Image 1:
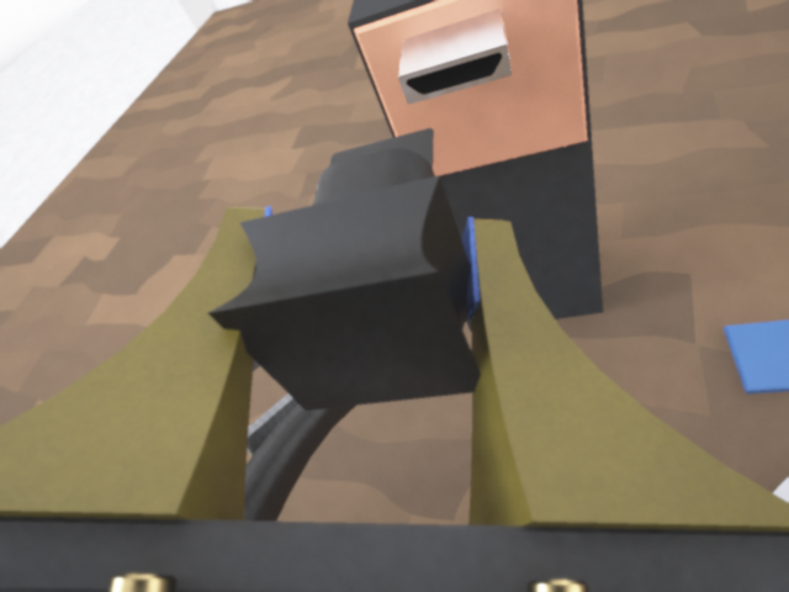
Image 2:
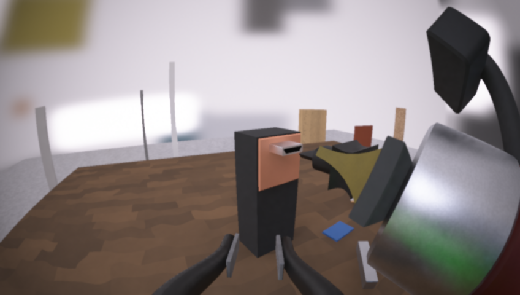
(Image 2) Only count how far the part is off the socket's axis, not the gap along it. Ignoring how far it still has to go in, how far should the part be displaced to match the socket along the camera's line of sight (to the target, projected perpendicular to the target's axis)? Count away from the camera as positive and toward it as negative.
+12.9 mm
